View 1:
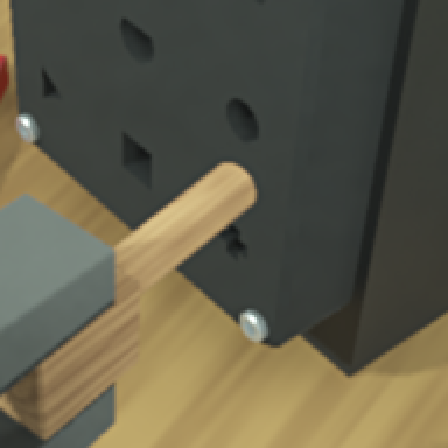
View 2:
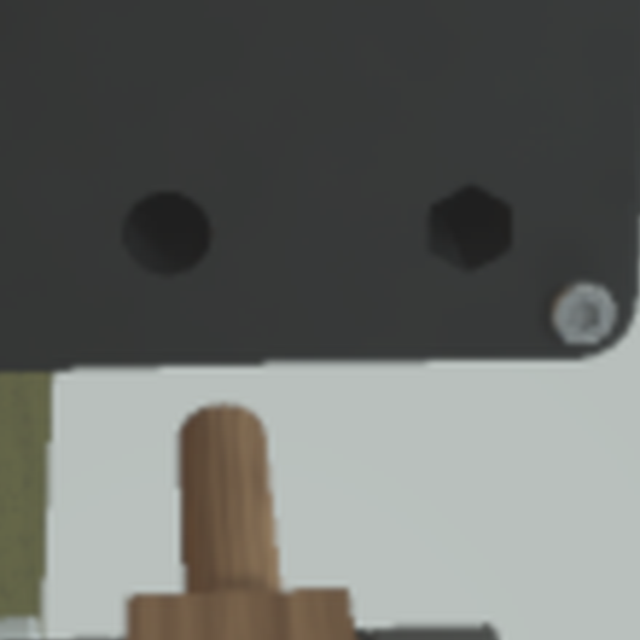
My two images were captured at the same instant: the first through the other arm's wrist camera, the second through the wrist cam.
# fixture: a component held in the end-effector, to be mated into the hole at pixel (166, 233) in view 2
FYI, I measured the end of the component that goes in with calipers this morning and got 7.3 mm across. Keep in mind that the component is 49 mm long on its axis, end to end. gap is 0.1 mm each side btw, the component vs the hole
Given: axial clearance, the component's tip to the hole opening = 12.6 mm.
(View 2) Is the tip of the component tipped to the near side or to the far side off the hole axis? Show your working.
Tip at (221, 434)
20 mm back along its center line: (232, 585)
If it were straight, that would be at (227, 546)
The difference has a component of 40.7 px to the far side
At about 12.06 px/mm, that's 40.7 / 12.06 = 3.4 mm
Its back end leans asin(3.4 / 20) = 10° that way, so its tip points to the near side
Final answer: Near side
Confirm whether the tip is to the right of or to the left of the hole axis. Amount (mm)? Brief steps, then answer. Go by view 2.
Tip at (221, 434), hole at (166, 233)
Gap along the axis ≈ 12.6 mm
Pushed straight in, it lands at (218, 375)
Its miss has a component of 48.7 px right
Scale that way ≈ 11.65 px/mm
Offset = 48.7 / 11.65 = 4.2 mm
Final answer: 4.2 mm right
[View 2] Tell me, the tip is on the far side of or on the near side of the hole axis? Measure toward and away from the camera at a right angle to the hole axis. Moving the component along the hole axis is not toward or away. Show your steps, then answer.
View 2: tip at (221, 434), hole at (166, 233)
View 1: tip at (239, 182), hole at (242, 121)
Let g be the gap along the axis, d the offset away from view 2's camera, and s the offset to the right in view 2
s ≈ 4.2 mm
In view 2 it looks 16.3 mm out along the axis: 0.31 g + 0.95 d - 0.04 s = 16.3
In view 1 it looks 4.3 mm out along the axis: 0.84 g - 0.35 d - 0.41 s = 4.3
Solving: g = 12.7 mm, d = 13.2 mm
Final answer: Far side
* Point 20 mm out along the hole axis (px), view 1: (140, 176)
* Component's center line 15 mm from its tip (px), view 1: (171, 236)
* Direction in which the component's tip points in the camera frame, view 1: [0.67, -0.58, 0.46]
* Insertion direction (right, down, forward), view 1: [0.79, -0.49, 0.38]
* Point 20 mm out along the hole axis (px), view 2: (165, 316)
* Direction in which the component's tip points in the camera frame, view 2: [-0.04, -0.68, 0.73]
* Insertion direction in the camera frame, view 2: [-0.03, -0.55, 0.83]
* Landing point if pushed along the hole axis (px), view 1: (303, 145)
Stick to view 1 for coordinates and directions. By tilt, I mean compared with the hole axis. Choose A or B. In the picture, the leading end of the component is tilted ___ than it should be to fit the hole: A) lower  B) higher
B
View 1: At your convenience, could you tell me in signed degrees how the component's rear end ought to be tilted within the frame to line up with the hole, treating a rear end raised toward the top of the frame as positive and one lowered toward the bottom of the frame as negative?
+7°
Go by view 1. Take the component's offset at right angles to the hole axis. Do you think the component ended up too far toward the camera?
Yes
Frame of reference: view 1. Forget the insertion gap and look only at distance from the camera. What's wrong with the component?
Too close to the camera.
